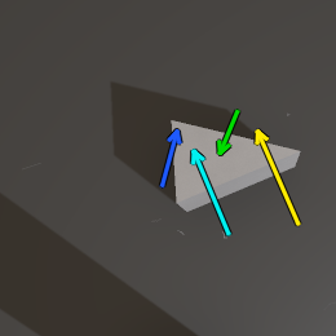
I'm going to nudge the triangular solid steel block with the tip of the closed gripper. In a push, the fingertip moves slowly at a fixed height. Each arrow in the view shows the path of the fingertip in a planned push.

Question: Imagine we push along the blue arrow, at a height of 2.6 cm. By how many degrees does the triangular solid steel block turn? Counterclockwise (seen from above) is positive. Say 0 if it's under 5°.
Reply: -13
